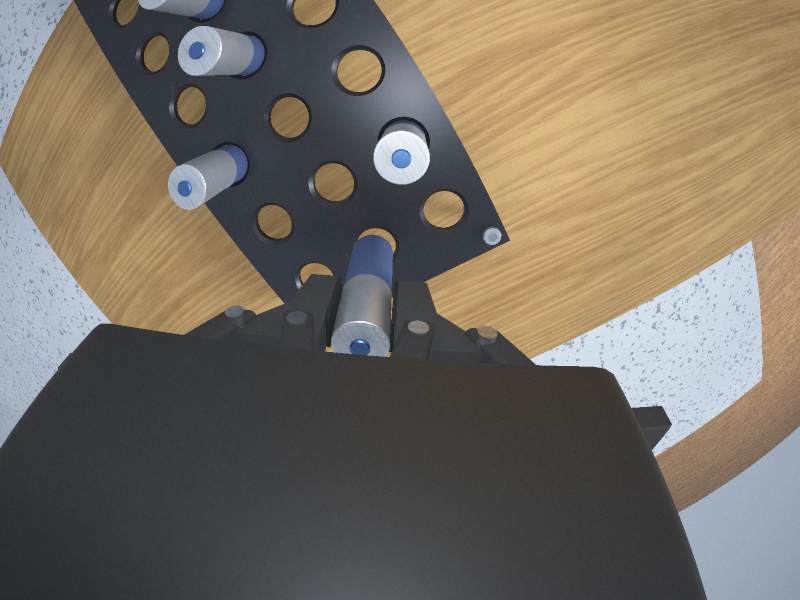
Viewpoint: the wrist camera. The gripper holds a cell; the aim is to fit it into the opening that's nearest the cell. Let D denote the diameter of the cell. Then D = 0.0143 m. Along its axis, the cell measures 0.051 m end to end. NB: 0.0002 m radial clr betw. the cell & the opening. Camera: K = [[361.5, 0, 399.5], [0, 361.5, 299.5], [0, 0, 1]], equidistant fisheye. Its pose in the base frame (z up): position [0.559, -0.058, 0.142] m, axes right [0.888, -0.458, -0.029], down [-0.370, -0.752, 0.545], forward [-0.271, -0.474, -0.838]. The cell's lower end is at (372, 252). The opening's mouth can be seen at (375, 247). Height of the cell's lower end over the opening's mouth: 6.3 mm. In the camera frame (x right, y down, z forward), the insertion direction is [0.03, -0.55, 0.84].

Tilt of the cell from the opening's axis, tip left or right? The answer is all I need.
left
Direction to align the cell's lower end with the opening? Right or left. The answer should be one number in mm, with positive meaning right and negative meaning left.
0.8
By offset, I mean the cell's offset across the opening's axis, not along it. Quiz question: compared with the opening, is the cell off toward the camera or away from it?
Toward it
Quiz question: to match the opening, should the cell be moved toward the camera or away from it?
Away from it
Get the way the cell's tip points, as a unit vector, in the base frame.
[-0.03, 0.02, -1.00]
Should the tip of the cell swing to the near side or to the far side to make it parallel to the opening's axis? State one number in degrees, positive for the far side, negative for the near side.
0
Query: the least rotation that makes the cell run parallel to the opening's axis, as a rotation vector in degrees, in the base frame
[-1, -1, 0]
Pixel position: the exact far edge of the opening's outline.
(372, 265)
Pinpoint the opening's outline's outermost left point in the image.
(356, 243)
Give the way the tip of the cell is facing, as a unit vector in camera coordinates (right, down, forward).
[0.00, -0.55, 0.83]
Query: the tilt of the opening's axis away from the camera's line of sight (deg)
25
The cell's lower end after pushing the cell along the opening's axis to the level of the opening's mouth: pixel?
(374, 245)
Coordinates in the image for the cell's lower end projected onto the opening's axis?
(374, 255)
